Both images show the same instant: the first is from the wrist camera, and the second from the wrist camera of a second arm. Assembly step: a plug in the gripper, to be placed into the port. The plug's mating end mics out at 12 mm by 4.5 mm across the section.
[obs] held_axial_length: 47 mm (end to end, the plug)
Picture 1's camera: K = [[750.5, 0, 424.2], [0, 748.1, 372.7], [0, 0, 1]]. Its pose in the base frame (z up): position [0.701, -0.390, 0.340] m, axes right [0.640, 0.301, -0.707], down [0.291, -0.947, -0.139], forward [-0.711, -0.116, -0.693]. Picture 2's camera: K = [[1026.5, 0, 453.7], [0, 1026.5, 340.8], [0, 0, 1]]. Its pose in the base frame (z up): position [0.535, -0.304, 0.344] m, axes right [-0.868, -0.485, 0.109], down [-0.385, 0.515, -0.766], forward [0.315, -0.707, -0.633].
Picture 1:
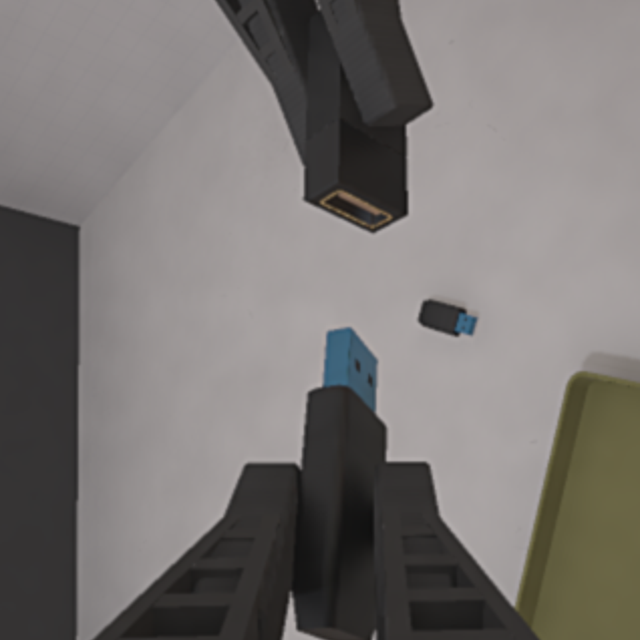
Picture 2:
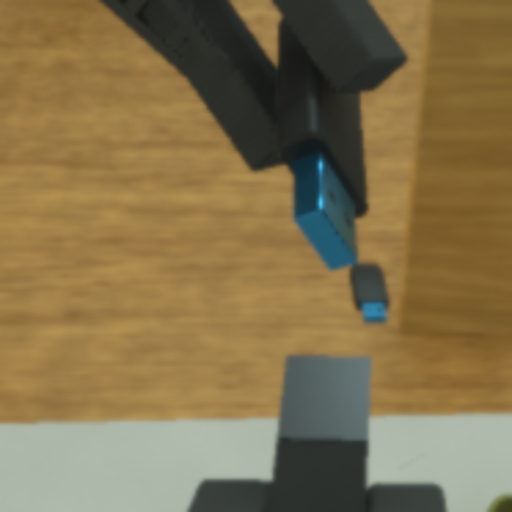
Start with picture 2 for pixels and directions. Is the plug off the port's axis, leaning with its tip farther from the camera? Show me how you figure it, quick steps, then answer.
Tip at [326, 242]
30 mm back along its center line: [321, 104]
If it were straight, that would be at [337, 125]
The difference has a component of 20.1 px closer to the camera
At about 5.42 px/mm, that's 20.1 / 5.42 = 3.7 mm
Its rear end leans asin(3.7 / 30) = 7° that way, so its tip points farther from the camera
=> Yes

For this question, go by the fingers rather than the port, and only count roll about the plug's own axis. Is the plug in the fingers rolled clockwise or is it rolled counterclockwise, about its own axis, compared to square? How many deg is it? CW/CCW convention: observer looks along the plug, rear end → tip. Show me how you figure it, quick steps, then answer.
Across its tip, its midline runs from [312, 247] to [341, 237]
Square in the fingers, that would run from [315, 250] to [337, 234]
So it's rolled about 22° counterclockwise
=> 22° counterclockwise

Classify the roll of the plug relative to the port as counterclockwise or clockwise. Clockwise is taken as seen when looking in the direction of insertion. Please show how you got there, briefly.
Across its tip, its midline runs from [312, 247] to [341, 237]
Matched to the port, that would run from [310, 242] to [342, 242]
So it's rolled about 25° clockwise
=> Clockwise

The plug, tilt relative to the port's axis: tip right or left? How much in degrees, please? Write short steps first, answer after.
Tip at [326, 242]
30 mm back along its center line: [321, 104]
If it were straight, that would be at [337, 125]
The difference has a component of 16.8 px left
At about 6.33 px/mm, that's 16.8 / 6.33 = 2.7 mm
Its rear end leans asin(2.7 / 30) = 5° that way, so its tip points right
=> 5° right

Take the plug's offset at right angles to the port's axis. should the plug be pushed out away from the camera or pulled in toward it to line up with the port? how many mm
pushed out away from the camera, 2.1 mm

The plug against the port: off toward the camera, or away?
toward the camera

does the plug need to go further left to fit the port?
no
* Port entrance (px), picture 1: [356, 209]
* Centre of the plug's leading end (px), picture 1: [353, 345]
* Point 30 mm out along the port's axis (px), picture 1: [355, 361]
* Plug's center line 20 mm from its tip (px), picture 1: [346, 455]
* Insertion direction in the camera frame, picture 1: [-0.02, -0.94, 0.33]
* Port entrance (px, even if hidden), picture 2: [329, 403]
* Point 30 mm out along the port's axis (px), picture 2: [340, 247]
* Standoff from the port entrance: 28.2 mm
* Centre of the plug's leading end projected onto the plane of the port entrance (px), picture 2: [313, 390]
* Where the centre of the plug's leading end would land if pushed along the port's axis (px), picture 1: [354, 201]

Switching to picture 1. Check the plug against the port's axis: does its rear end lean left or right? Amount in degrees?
2° left

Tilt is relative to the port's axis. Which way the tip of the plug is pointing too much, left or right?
It points too much to the right.
